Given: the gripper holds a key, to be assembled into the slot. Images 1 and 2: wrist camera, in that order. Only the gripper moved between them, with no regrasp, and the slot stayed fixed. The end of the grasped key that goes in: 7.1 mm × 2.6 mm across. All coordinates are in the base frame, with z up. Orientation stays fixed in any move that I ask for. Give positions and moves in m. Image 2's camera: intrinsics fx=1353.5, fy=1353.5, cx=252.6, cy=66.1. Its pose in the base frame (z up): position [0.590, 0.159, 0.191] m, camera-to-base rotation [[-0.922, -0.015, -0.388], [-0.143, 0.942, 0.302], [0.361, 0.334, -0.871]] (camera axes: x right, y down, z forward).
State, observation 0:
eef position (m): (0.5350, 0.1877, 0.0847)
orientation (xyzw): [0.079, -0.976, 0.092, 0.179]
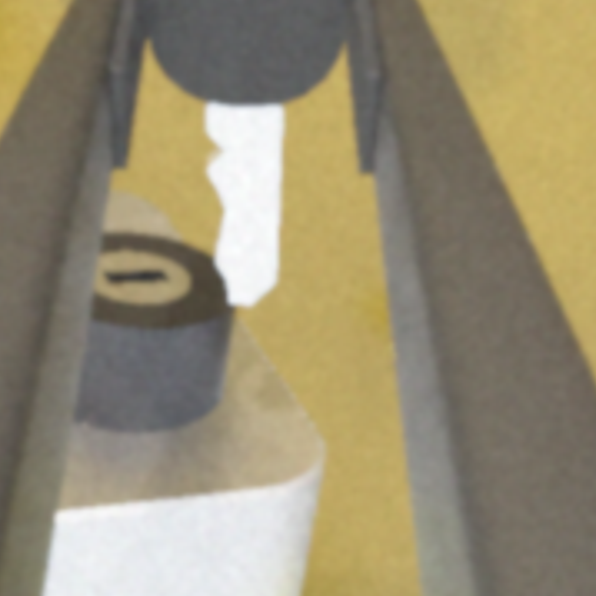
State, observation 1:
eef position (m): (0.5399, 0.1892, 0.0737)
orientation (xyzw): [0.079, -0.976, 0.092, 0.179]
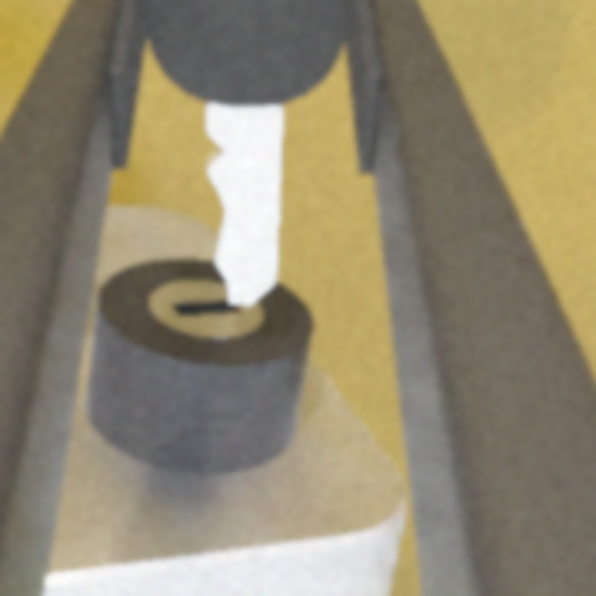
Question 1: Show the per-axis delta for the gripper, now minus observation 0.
(0.0049, 0.0015, -0.0110)
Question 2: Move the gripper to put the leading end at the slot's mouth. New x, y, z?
(0.5391, 0.1964, 0.0633)
